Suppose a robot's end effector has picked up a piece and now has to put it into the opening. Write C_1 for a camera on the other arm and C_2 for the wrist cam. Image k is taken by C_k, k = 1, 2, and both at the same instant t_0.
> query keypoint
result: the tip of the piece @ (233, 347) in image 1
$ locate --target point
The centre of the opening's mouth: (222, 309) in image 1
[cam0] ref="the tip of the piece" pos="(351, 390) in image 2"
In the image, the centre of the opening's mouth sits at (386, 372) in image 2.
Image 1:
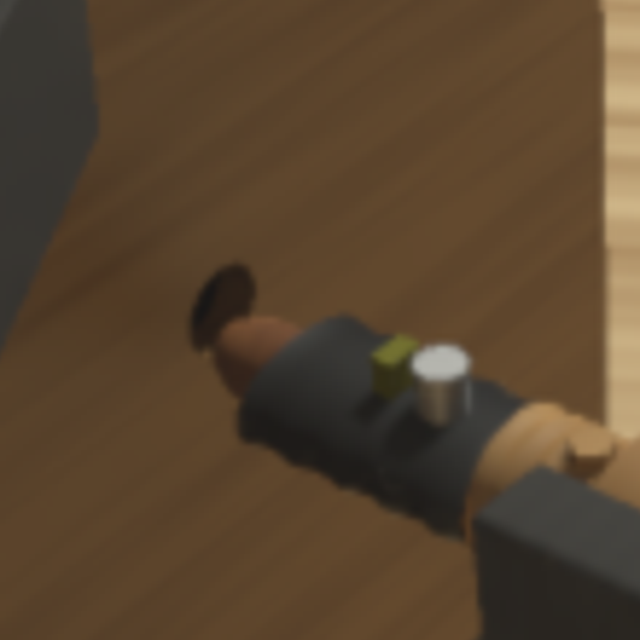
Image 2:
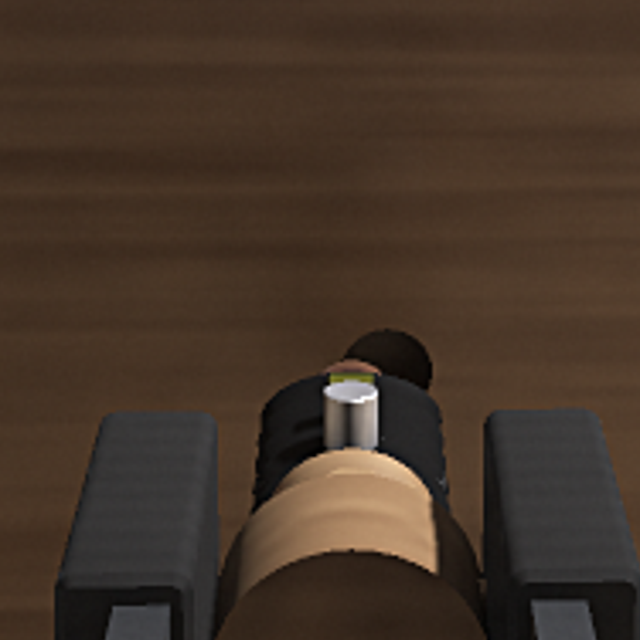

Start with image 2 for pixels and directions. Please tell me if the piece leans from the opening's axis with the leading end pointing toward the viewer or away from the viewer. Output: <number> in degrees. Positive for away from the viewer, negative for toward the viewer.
1
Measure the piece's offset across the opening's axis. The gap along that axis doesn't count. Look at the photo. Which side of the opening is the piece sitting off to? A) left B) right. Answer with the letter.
A
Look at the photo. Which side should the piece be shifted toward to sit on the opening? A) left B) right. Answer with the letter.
B
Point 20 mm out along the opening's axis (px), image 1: (454, 414)
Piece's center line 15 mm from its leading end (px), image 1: (403, 427)
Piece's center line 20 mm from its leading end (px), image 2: (351, 500)
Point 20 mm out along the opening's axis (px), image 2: (401, 484)
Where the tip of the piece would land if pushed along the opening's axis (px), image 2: (349, 373)
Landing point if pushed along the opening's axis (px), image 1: (195, 330)
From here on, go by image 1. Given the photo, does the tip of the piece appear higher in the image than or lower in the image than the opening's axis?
Lower
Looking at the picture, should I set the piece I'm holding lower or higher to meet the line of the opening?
higher
